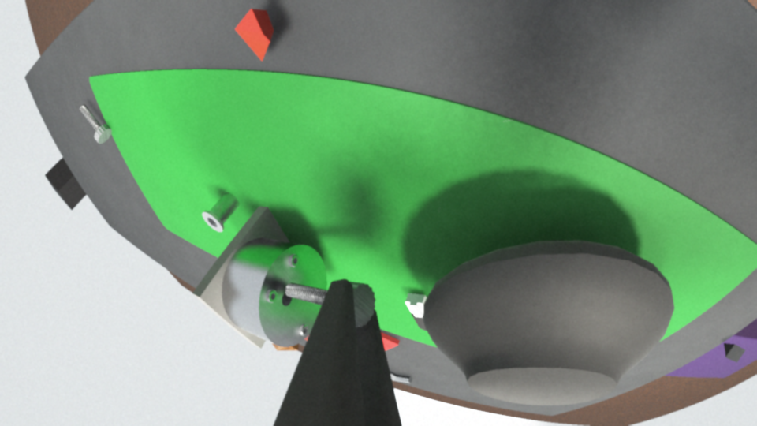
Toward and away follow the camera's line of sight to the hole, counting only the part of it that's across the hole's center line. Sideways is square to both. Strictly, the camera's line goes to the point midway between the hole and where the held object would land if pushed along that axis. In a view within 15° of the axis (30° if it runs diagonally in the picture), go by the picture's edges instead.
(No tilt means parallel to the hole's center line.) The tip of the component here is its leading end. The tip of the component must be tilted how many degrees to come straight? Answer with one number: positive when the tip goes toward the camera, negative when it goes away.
+12°

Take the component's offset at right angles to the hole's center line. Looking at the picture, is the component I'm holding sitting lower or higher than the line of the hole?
higher

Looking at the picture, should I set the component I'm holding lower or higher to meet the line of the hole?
lower
